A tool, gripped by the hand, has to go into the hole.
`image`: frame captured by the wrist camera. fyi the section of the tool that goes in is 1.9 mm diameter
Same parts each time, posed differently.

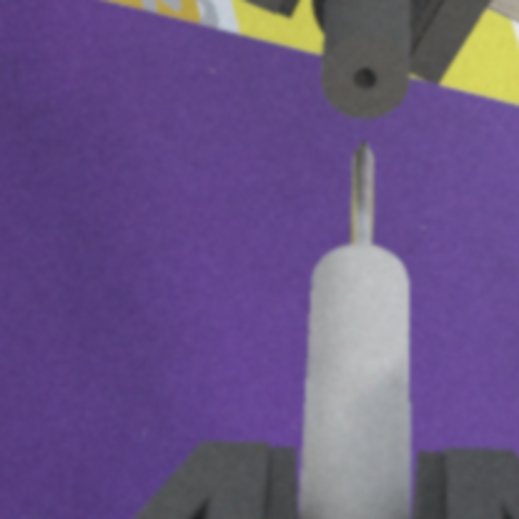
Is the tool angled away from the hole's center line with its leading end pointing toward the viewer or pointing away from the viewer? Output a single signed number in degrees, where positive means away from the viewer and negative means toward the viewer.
0

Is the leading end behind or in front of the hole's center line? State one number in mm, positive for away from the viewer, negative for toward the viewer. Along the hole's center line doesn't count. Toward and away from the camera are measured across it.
0.1
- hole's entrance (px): (365, 78)
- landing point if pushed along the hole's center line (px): (365, 80)

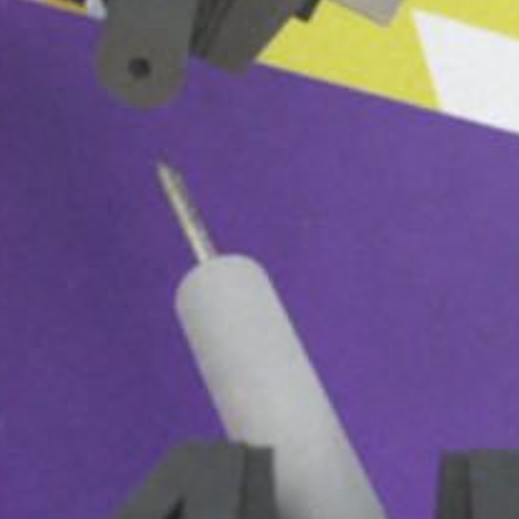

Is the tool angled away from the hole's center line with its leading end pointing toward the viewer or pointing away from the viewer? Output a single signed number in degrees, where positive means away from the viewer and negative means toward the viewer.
6

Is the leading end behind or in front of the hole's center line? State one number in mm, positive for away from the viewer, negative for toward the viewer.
0.2
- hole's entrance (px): (139, 67)
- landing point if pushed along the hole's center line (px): (175, 79)
